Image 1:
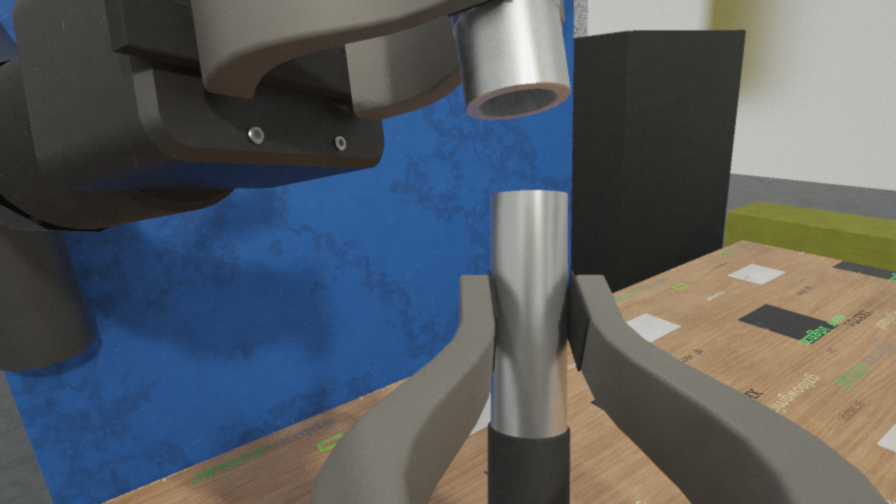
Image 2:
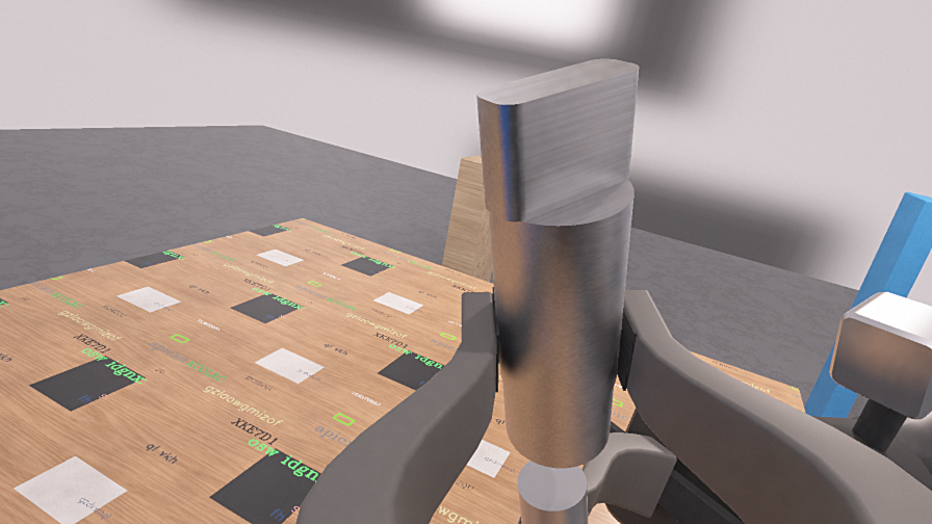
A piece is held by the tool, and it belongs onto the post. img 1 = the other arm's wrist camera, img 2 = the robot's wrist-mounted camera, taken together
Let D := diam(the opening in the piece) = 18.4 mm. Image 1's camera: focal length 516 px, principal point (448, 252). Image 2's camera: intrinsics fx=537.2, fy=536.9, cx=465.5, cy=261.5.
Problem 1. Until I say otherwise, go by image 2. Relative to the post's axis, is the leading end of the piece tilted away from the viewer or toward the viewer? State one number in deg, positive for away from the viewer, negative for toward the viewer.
8
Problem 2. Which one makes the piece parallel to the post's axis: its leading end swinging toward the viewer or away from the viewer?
toward
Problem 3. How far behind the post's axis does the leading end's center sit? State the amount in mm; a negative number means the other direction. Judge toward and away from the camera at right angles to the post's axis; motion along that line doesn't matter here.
-1.7
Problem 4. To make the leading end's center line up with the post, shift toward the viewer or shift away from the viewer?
away
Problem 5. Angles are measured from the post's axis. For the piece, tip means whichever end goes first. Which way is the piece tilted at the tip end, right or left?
Left
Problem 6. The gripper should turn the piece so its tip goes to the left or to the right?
So the tip goes to the right.
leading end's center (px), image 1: (517, 103)
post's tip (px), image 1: (528, 194)
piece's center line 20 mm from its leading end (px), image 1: (505, 19)
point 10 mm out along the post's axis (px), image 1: (528, 151)
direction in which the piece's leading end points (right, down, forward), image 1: [0.13, 0.99, -0.03]
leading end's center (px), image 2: (556, 424)
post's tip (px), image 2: (551, 481)
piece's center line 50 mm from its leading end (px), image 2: (558, 247)
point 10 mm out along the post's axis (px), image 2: (549, 453)
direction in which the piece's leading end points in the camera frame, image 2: [0.09, 0.83, 0.55]
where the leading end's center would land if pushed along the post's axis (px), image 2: (560, 487)
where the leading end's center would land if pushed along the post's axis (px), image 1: (517, 194)
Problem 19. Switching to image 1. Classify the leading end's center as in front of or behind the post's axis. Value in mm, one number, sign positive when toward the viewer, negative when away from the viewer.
1.2
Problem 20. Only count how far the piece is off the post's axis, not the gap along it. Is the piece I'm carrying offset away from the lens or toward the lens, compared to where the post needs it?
It's offset toward the lens.
